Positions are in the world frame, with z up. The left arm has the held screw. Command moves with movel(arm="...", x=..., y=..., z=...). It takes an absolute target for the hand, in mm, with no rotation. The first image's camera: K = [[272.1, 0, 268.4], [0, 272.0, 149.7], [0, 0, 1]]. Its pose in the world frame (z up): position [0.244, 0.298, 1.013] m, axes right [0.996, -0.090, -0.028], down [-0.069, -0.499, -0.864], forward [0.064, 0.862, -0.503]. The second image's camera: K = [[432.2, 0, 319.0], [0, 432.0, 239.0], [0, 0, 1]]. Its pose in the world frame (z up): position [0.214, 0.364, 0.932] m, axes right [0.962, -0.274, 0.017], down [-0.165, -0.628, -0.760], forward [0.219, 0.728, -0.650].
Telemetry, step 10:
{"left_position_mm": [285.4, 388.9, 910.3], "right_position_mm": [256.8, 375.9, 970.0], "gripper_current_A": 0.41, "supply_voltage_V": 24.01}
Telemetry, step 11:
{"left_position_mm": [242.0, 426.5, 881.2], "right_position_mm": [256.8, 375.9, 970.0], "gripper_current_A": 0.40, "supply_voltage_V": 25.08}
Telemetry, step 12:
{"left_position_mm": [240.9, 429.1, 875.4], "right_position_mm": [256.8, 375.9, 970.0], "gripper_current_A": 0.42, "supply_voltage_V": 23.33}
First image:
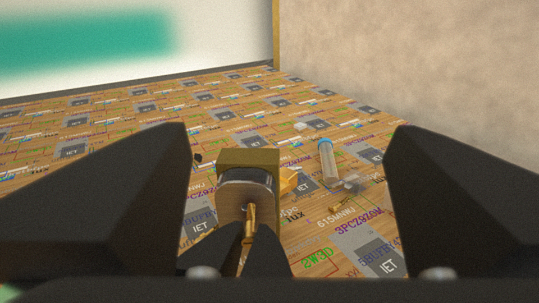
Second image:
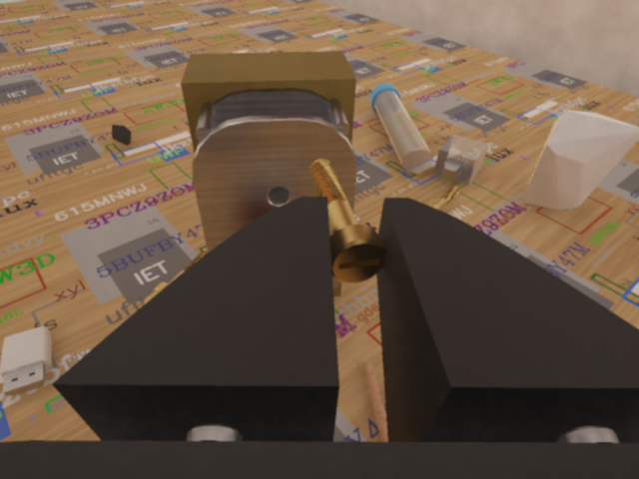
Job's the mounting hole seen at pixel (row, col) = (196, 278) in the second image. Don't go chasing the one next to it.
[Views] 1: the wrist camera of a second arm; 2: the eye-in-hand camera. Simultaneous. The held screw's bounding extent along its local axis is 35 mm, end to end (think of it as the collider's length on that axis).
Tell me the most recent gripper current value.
0.42 A
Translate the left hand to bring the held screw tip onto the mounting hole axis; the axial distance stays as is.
movel(arm="left", x=230.6, y=430.8, z=848.5)
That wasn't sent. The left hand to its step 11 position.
movel(arm="left", x=242.0, y=426.5, z=881.2)
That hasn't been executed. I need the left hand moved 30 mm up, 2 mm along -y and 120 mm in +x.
movel(arm="left", x=360.9, y=427.1, z=905.4)
